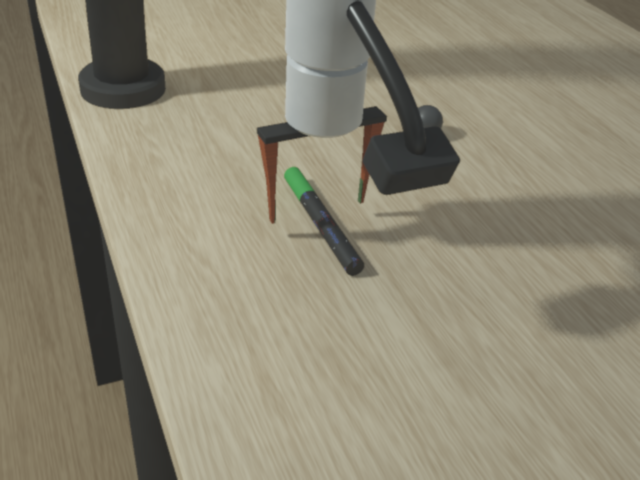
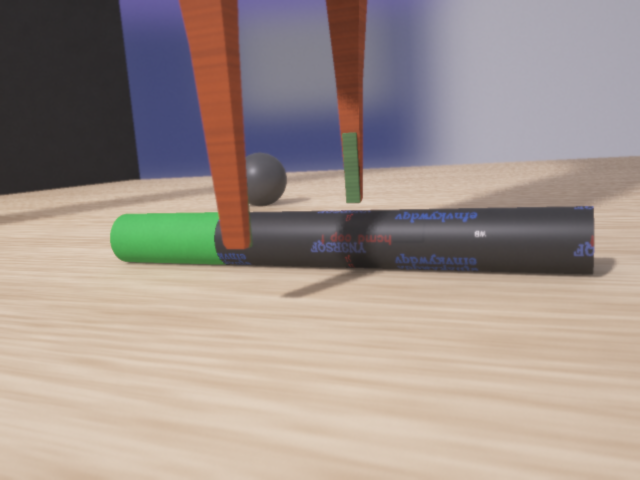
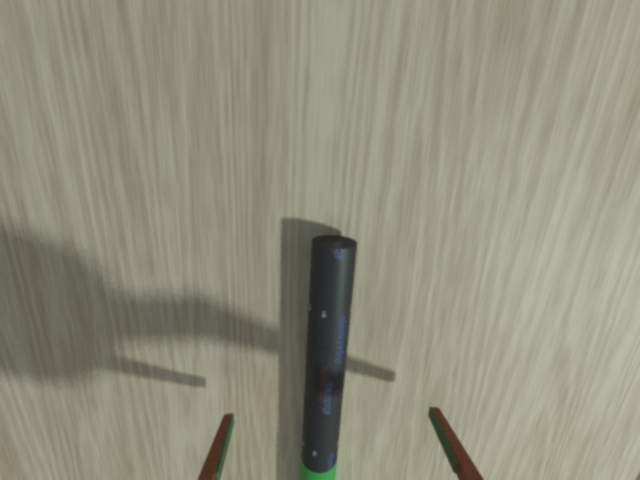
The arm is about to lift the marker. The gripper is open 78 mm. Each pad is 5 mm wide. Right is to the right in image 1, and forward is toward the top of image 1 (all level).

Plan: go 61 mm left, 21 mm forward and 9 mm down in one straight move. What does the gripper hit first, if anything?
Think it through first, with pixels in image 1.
Path of the gripper's tip: (317, 212) to (246, 203)
Height above the table: 14 mm to 5 mm
After 37 mm, a finger hits the marker at (316, 196).
Answer: The marker
